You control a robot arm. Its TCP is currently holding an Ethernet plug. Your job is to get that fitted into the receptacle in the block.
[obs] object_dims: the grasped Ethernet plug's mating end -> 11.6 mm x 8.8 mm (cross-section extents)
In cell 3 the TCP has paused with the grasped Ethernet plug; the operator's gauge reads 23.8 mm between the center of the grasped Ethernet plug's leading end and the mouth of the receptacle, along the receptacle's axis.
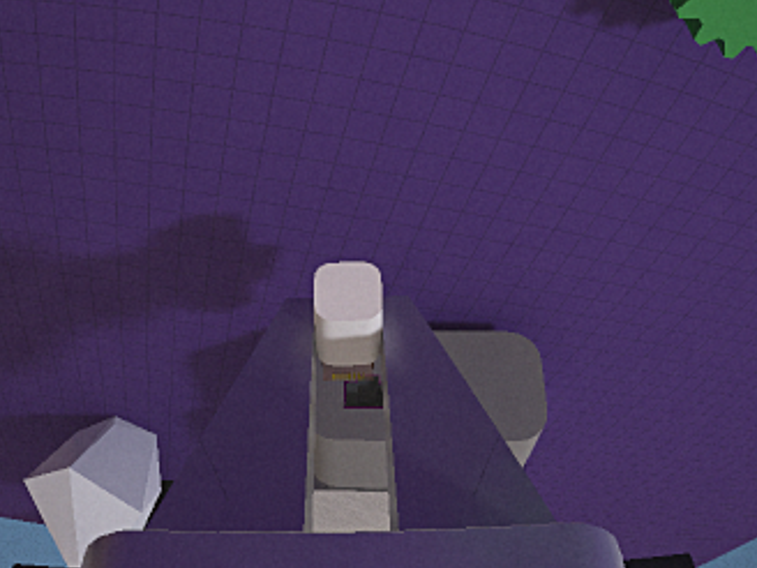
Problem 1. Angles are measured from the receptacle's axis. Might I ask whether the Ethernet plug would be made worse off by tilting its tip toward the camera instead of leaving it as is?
No

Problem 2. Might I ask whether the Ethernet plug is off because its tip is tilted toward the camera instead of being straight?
No

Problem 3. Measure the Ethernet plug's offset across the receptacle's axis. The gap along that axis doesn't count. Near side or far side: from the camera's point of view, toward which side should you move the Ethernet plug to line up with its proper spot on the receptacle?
Far side

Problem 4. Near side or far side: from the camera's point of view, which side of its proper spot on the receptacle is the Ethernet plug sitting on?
Near side
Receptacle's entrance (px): (368, 395)
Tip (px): (347, 368)
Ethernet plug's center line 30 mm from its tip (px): (348, 303)
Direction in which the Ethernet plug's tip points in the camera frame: [0.04, 0.50, 0.86]
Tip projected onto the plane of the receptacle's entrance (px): (348, 412)
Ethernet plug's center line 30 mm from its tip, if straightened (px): (347, 295)
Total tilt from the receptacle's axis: 3.7°
